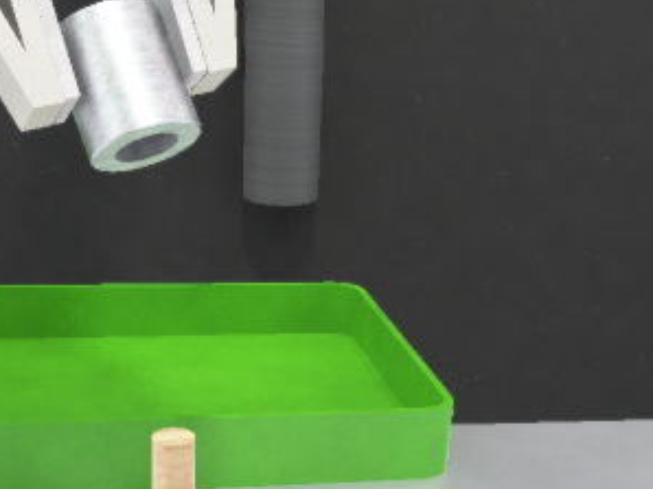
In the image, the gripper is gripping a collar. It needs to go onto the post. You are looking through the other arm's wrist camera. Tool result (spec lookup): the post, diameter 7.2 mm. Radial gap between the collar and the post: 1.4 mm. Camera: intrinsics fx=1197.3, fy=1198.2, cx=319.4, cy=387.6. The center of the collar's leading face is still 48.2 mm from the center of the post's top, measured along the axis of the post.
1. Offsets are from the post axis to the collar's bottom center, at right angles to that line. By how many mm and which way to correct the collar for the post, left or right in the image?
4.4 mm right
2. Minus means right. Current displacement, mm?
4.4 mm
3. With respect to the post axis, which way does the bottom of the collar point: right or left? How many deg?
Right, 19°
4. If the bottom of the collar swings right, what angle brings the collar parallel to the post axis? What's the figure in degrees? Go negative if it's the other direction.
-19
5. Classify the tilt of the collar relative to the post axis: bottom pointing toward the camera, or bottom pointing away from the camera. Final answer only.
Toward
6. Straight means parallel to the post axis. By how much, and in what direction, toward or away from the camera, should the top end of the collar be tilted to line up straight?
30° toward the camera
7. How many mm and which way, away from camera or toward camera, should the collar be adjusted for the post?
2.8 mm away from the camera.
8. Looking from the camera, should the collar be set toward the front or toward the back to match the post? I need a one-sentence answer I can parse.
It should be set toward the back.
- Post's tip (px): (173, 436)
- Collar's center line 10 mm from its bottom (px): (125, 85)
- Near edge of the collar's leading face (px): (135, 131)
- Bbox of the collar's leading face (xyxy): [90, 121, 201, 172]
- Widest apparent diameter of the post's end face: 43 px
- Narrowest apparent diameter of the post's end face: 18 px
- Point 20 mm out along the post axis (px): (174, 322)
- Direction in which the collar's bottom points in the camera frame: [0.34, 0.94, -0.08]
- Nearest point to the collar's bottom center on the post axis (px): (176, 145)
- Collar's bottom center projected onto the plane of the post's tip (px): (147, 443)
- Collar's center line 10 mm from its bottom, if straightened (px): (147, 78)
